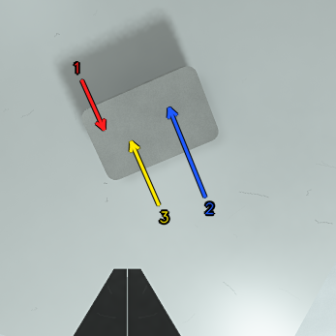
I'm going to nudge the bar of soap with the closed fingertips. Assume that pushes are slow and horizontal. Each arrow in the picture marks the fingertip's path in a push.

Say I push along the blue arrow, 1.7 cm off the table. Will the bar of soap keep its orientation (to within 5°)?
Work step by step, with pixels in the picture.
The push goes from (204, 196) to (169, 108).
In the picture, it goes mostly up.
The center of mass is at (149, 122).
The push's line passes right of the center of mass.
Pushing up, right of the center of mass, turns it counterclockwise.
Answer: No
